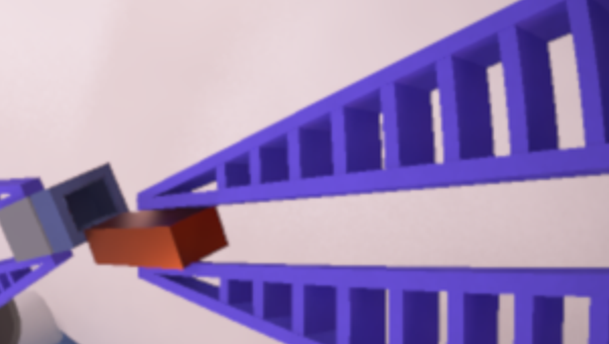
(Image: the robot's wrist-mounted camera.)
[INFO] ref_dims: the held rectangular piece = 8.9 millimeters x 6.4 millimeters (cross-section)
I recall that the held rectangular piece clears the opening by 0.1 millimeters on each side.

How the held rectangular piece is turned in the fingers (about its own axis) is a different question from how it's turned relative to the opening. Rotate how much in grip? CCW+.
-20.4°
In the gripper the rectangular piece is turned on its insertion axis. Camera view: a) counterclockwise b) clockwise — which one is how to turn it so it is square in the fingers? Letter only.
b
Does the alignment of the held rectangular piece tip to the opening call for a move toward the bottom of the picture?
no
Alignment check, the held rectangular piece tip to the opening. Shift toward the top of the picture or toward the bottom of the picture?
up
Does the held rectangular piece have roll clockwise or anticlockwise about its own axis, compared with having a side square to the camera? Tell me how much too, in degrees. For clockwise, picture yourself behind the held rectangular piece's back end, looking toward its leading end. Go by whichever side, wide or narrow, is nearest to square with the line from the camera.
anticlockwise, 20.7 degrees
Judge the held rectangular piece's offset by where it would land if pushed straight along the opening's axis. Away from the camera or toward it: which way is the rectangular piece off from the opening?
away
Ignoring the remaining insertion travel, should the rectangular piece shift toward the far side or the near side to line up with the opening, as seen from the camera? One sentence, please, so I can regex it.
It should shift toward the near side.
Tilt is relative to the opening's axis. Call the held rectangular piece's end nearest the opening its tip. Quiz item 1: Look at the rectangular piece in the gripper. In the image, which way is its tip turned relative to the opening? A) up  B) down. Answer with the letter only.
A
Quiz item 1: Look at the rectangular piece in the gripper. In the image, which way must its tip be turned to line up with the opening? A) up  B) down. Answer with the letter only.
B
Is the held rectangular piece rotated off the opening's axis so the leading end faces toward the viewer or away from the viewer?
away
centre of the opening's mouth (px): [92, 203]
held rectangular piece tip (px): [110, 237]
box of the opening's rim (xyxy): [64, 177, 118, 231]
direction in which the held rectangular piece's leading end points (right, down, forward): [-0.54, 0.05, 0.84]
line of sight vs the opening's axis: 31.7 degrees
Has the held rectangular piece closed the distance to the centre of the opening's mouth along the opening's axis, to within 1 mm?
yes
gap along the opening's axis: 0.9 mm
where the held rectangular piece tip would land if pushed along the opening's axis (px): [107, 238]
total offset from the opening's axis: 6.8 mm
